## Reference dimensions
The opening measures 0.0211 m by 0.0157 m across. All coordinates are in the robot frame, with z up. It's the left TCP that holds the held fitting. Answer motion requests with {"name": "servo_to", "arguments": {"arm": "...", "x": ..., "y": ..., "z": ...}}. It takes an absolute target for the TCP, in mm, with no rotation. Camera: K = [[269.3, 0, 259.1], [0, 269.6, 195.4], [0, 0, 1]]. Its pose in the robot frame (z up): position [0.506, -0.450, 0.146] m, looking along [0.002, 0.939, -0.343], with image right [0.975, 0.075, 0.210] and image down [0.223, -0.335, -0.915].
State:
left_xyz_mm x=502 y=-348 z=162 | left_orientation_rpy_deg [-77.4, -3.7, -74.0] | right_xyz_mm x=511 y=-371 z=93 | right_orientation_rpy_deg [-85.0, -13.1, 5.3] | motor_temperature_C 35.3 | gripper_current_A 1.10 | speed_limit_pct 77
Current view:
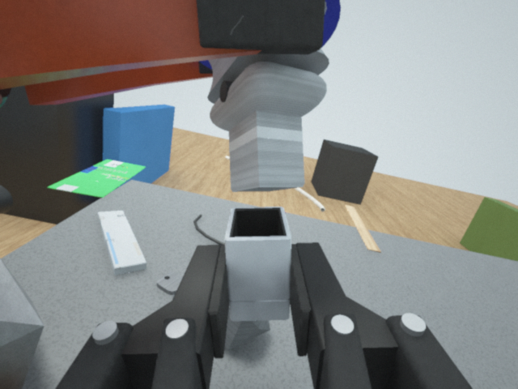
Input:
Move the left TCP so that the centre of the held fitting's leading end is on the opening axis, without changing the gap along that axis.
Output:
{"name": "servo_to", "arguments": {"arm": "left", "x": 499, "y": -348, "z": 161}}
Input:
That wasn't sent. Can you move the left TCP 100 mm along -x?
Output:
{"name": "servo_to", "arguments": {"arm": "left", "x": 402, "y": -348, "z": 162}}
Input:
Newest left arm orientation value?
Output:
[-77.4, -3.7, -74.0]
